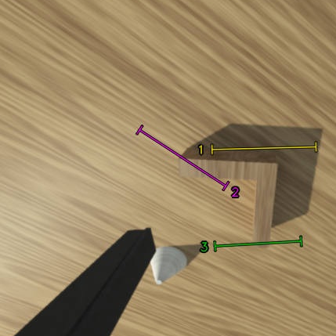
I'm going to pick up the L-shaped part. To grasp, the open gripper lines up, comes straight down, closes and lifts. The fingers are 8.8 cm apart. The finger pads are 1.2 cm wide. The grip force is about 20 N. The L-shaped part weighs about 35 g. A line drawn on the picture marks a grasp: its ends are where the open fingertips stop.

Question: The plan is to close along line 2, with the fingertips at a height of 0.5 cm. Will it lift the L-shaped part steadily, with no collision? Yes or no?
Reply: No
